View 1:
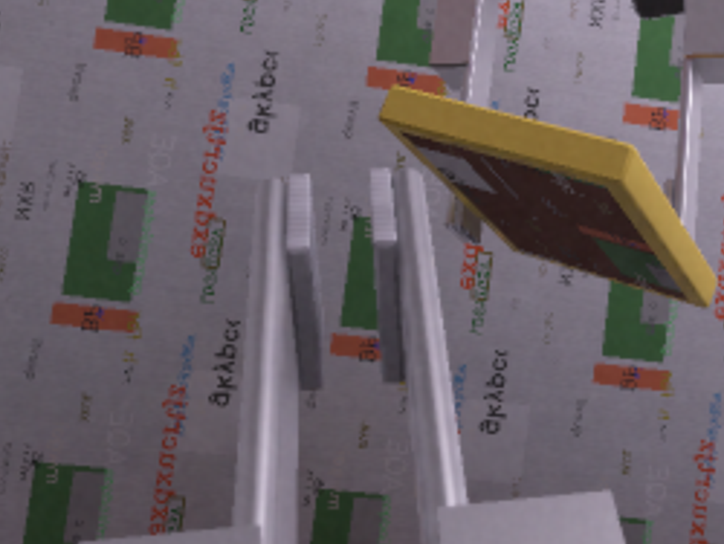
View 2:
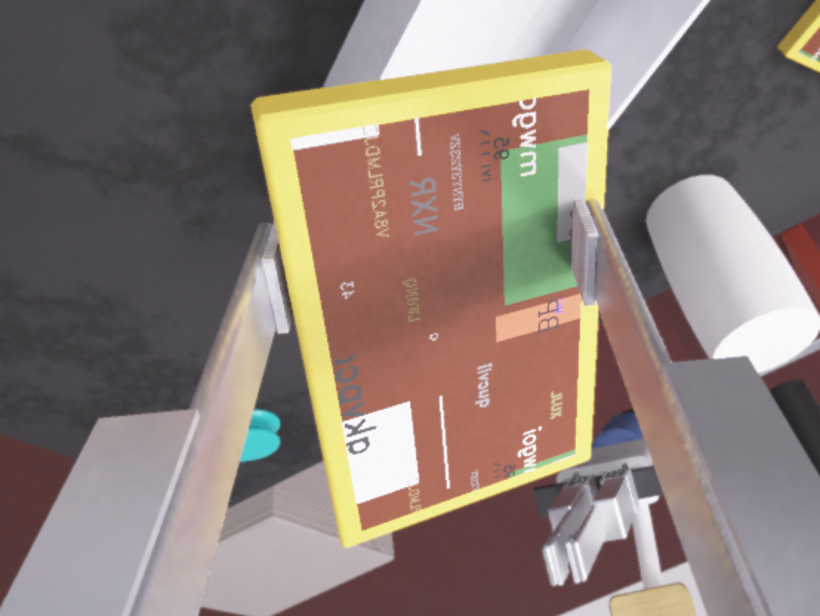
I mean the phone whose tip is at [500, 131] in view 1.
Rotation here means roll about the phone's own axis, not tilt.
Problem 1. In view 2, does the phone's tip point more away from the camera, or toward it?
Away

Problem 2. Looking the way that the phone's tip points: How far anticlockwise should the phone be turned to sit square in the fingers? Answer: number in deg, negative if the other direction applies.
-15

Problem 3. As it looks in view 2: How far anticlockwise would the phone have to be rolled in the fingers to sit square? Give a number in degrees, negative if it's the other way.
-15

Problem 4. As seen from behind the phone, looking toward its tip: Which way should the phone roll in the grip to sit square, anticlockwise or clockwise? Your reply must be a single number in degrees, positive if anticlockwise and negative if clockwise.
-15

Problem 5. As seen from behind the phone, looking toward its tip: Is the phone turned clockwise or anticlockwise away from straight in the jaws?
Anticlockwise
